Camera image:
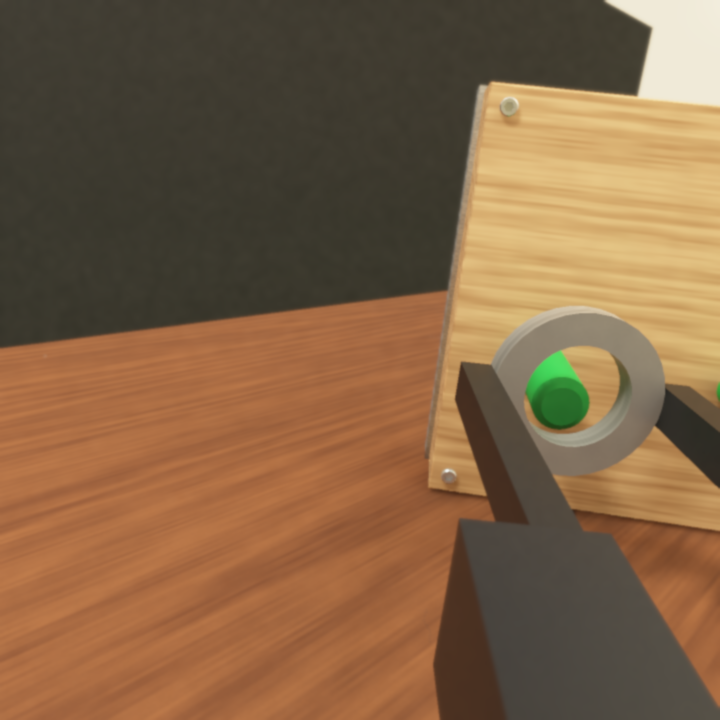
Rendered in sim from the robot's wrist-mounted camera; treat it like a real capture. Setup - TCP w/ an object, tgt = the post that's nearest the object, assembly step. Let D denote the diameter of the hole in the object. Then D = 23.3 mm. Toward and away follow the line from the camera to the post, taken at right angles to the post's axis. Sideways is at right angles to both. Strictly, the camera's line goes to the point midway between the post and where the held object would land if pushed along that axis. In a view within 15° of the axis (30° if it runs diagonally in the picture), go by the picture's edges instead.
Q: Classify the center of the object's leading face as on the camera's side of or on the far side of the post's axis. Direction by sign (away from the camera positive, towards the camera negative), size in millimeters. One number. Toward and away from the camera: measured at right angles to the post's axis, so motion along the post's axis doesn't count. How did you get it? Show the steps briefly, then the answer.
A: Leading end at [568, 386], post at [562, 406]
Gap along the axis ≈ 3.4 mm
Pushed straight on, it lands at [565, 382]
Its miss has a component of 21.0 px towards the camera
Scale that way ≈ 4.04 px/mm
Offset = 21.0 / 4.04 = 5.2 mm
=> -5.2
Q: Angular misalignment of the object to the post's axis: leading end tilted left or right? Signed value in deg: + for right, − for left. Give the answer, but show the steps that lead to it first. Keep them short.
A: Leading end at [568, 386]
10 mm back along its center line: [582, 402]
If it were straight, that would be at [576, 402]
The difference has a component of 5.1 px right
At about 4.89 px/mm, that's 5.1 / 4.89 = 1.0 mm
Its rear end leans asin(1.0 / 10) = 6° that way, so its leading end points left
=> -6
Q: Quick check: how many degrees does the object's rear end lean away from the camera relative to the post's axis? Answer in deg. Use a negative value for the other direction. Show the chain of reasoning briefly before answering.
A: If it were straight, the object would be seen about 22° from end-on
It's seen about 26° from end-on
Its rear end leans 26 - 22 = 4° away from the camera, so its leading end points towards the camera
=> 4
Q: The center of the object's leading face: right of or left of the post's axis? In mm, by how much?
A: 3.3 mm right
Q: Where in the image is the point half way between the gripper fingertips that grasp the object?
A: [570, 392]
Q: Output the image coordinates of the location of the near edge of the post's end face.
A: [553, 390]
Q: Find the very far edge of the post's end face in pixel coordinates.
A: [570, 423]
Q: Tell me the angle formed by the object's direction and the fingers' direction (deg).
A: 2
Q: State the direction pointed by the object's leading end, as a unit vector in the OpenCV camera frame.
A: [-0.01, -0.30, 0.95]
